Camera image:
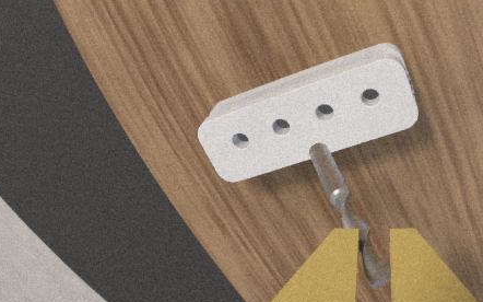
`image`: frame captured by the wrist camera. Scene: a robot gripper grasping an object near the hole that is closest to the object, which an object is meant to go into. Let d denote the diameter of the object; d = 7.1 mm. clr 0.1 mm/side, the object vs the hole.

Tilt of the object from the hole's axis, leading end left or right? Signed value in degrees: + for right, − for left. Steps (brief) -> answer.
Leading end at (317, 150)
50 mm back along its center line: (364, 244)
If it were straight, that would be at (298, 240)
The difference has a component of 65.7 px right
At about 3.64 px/mm, that's 65.7 / 3.64 = 18.0 mm
Its rear end leans asin(18.0 / 50) = 21° that way, so its leading end points left
So: -21

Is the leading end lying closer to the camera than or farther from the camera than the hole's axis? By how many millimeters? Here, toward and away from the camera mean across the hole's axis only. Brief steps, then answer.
Leading end at (317, 150), hole at (324, 113)
Gap along the axis ≈ 24.7 mm
Pushed straight in, it lands at (324, 120)
Its miss has a component of 7.5 px farther from the camera
Scale that way ≈ 2.21 px/mm
Offset = 7.5 / 2.21 = 3.4 mm
So: farther, 3.4 mm

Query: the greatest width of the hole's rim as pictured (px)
18 px

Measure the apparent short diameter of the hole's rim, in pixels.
16 px

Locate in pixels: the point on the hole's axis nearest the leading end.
(318, 141)
